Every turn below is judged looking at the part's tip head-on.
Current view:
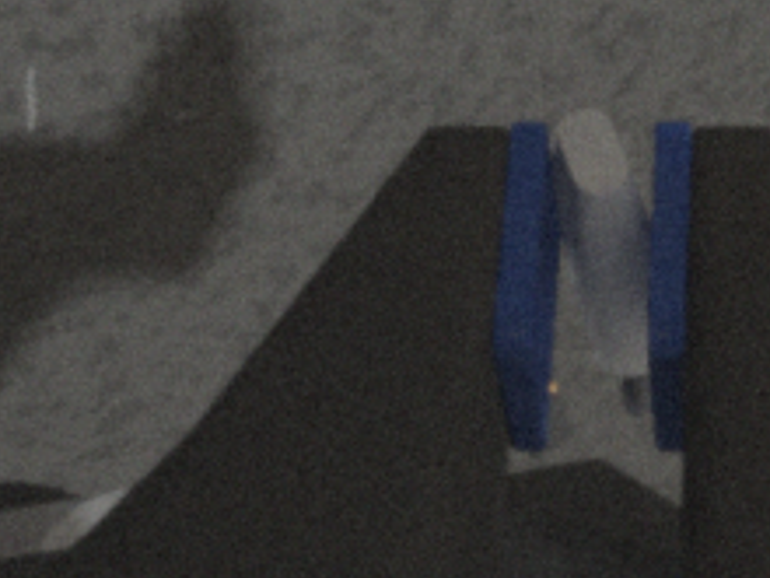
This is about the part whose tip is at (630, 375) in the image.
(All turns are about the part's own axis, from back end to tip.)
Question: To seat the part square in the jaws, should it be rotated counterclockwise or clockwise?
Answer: Counterclockwise
